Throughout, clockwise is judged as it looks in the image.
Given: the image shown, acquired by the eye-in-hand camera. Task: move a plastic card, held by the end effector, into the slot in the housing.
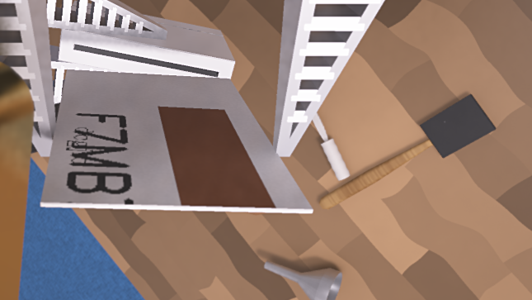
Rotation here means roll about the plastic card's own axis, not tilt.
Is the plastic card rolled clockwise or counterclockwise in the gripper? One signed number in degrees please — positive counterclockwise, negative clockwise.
-5
